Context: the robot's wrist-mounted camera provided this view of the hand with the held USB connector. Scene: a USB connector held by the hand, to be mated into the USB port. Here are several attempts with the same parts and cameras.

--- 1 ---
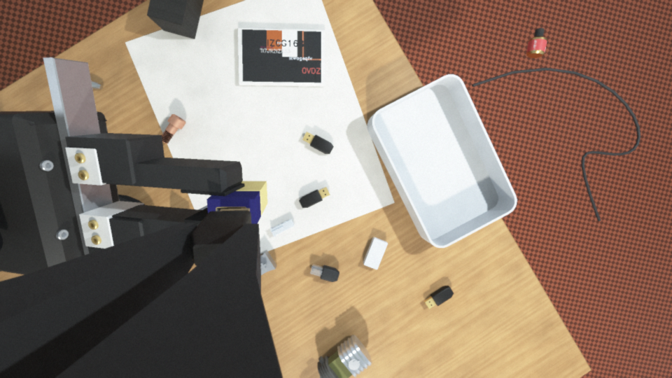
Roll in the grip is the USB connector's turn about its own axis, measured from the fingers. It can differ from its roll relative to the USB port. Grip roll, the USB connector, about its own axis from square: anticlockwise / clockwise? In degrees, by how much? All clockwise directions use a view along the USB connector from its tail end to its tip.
0°
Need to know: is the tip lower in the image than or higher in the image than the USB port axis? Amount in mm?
0 mm
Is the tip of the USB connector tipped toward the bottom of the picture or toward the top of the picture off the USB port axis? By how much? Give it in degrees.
1° down
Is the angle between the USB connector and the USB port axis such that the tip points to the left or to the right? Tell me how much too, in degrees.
5° left

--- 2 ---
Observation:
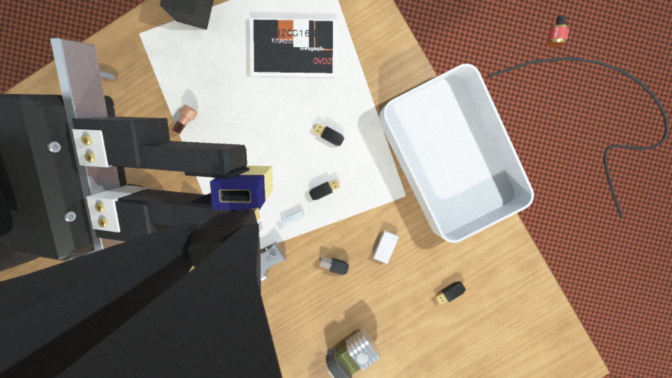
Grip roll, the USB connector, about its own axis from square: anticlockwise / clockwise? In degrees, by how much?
10° anticlockwise
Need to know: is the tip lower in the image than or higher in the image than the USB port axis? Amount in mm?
8 mm lower
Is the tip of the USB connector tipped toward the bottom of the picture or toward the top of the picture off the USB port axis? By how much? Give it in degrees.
3° down
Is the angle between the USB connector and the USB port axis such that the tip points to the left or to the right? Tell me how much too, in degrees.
1° right

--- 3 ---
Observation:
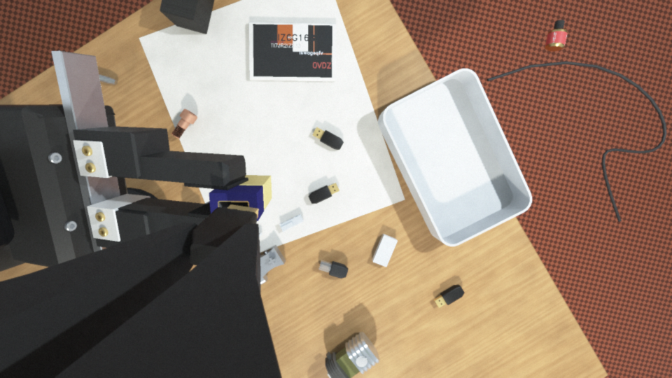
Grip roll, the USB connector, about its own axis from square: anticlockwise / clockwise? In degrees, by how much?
8° clockwise
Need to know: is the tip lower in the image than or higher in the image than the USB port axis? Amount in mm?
2 mm lower
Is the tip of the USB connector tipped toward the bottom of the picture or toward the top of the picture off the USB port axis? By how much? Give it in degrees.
0°
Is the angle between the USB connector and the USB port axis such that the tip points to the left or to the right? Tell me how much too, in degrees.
0°

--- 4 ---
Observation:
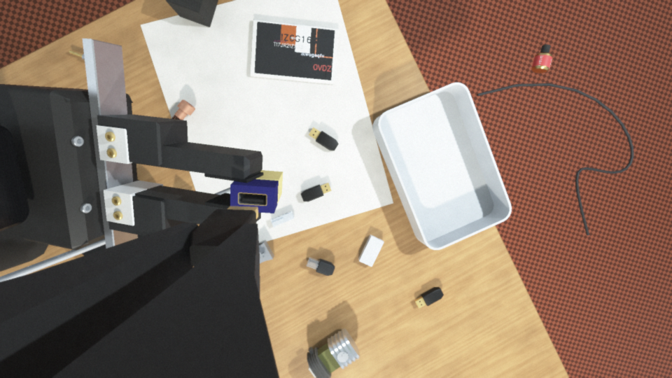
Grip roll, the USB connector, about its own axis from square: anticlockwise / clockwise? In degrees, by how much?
1° clockwise
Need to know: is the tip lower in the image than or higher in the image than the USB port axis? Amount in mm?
2 mm lower
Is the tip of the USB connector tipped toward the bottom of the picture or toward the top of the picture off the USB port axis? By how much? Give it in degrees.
0°
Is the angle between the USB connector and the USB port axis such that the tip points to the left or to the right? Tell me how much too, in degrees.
2° right

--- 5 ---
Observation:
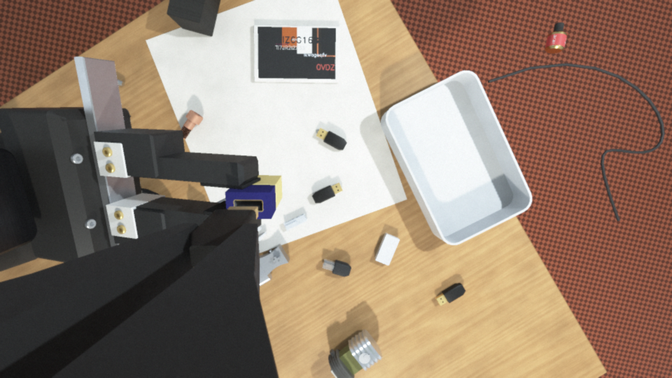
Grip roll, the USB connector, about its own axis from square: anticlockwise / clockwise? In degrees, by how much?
0°
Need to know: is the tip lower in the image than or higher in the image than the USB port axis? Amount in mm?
0 mm
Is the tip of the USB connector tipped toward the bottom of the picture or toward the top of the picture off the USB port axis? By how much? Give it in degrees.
0°
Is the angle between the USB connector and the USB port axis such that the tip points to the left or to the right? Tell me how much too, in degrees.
0°

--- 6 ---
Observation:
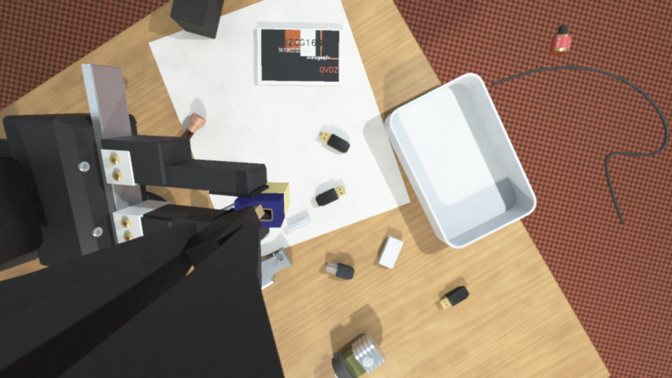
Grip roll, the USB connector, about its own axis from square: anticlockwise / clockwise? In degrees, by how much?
22° anticlockwise
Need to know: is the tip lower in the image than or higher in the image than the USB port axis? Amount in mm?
2 mm higher
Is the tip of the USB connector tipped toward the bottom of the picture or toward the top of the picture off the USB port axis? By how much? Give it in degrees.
2° down
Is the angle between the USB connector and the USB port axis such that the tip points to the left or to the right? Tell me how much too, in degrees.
5° right

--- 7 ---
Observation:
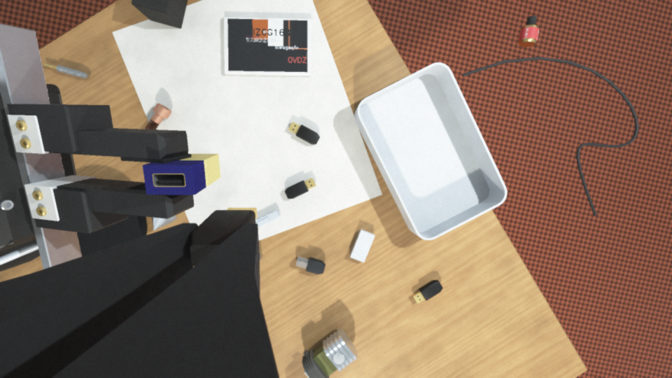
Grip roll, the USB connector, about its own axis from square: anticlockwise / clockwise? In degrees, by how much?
0°
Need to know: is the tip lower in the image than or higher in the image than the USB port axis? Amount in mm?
14 mm lower
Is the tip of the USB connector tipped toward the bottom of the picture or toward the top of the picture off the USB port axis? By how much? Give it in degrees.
0°
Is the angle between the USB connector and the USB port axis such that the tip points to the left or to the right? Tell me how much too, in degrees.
0°
